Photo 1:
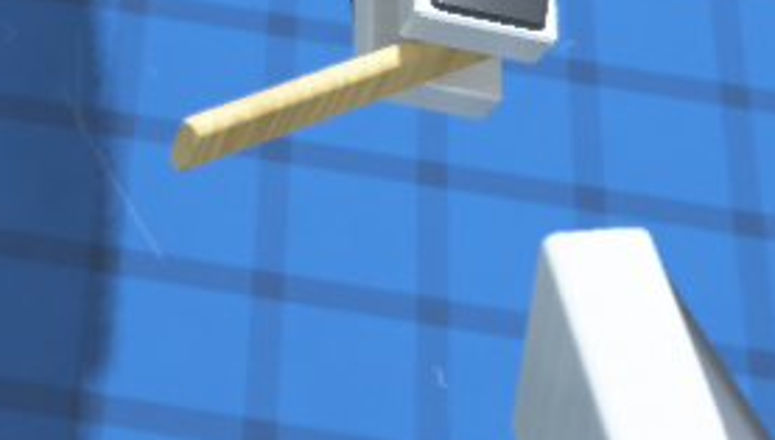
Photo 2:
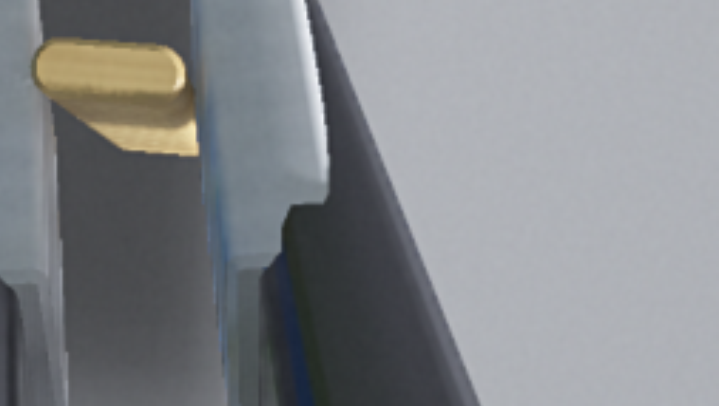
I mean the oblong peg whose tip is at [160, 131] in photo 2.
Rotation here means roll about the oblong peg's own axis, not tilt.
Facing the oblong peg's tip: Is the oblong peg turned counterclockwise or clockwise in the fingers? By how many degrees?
Counterclockwise, 9°
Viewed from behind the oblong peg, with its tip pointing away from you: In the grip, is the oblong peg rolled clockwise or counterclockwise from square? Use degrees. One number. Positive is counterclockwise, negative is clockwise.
-9
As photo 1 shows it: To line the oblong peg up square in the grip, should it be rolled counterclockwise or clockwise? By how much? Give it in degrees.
Clockwise, 9°
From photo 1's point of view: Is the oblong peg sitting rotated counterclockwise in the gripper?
Yes
